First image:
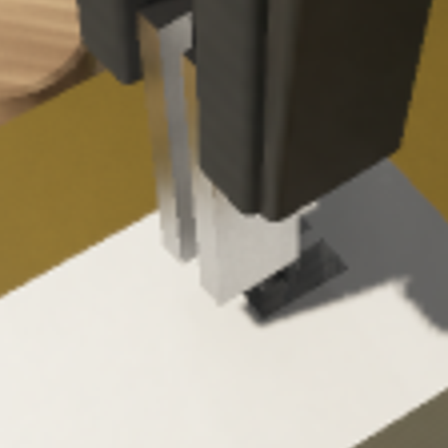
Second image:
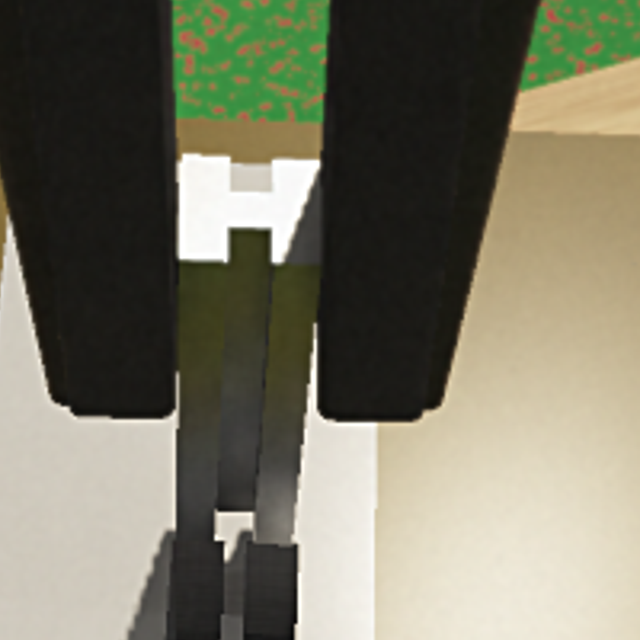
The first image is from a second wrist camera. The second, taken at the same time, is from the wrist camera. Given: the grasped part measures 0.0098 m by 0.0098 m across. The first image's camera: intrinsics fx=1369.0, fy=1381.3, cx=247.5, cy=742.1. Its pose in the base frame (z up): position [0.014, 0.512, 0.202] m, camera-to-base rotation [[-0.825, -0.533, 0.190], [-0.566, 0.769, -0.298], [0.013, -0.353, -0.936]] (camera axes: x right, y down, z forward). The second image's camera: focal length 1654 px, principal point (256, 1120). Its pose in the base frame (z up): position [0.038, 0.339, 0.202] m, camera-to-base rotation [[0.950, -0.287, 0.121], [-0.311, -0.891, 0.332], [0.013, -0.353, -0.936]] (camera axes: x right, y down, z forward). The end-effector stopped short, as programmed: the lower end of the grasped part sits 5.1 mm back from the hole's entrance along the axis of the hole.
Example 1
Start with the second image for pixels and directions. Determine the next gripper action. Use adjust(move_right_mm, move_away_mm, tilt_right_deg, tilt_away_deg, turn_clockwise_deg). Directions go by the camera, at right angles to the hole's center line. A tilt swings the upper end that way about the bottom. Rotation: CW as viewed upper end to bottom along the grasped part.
adjust(-0.1, -6.0, -2, -1, 2)
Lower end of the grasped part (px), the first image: (230, 251)
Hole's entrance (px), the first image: (275, 257)
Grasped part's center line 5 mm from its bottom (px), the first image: (228, 215)
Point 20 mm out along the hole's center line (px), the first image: (282, 109)
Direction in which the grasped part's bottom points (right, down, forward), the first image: [0.03, 0.37, 0.93]
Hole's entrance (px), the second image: (233, 593)
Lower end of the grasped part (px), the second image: (234, 496)
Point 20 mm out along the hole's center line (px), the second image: (233, 420)
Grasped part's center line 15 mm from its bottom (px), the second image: (242, 356)
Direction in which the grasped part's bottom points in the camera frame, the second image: [-0.05, 0.37, 0.93]
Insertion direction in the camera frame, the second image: [-0.01, 0.35, 0.94]
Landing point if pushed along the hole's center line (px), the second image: (234, 537)
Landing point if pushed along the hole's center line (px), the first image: (230, 284)

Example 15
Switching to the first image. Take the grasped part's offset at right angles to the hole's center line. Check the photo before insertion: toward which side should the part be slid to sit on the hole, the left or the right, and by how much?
The right, 4.7 mm

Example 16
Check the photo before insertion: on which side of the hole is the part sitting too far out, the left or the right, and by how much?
The left, 4.7 mm

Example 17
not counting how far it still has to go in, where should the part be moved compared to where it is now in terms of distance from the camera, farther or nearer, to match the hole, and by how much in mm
farther, 3.6 mm

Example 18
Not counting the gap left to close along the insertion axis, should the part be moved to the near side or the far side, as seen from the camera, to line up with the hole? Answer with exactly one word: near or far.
far
